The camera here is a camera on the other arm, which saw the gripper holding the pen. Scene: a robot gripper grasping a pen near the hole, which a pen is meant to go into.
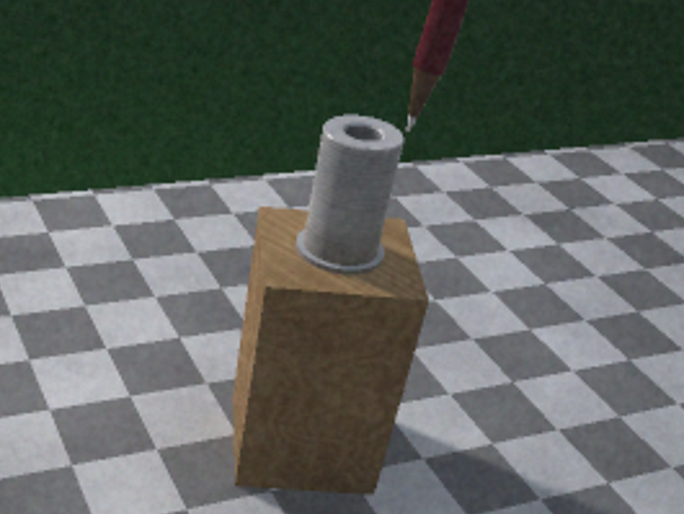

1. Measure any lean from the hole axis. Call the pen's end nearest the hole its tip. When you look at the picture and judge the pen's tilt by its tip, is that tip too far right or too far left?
The tip is too far left.
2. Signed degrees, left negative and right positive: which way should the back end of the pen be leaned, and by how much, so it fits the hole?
-5°
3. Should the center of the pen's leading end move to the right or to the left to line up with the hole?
Left
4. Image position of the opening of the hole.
(364, 131)
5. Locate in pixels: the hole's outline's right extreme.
(382, 135)
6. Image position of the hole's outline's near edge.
(361, 139)
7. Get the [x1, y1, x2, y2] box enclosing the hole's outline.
[345, 123, 382, 140]
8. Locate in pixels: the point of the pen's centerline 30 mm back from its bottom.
(445, 15)
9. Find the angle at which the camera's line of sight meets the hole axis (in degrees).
67°
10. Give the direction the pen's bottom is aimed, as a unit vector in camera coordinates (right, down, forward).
[-0.19, 0.74, 0.64]
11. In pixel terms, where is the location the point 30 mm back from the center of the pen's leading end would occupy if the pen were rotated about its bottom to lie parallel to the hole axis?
(435, 14)
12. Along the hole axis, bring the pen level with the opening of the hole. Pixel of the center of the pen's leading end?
(406, 138)
